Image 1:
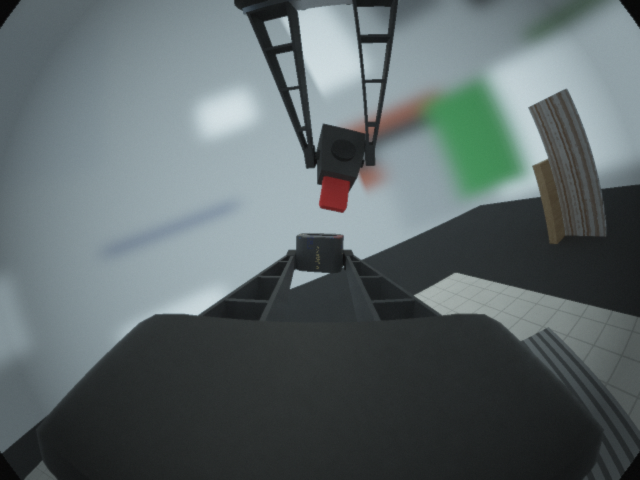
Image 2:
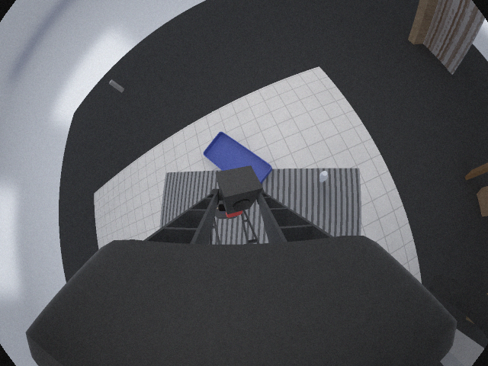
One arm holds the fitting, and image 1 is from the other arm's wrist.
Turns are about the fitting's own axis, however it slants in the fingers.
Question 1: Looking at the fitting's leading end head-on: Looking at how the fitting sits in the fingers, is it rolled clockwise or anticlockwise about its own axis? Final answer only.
clockwise
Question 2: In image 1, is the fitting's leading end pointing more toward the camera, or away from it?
toward
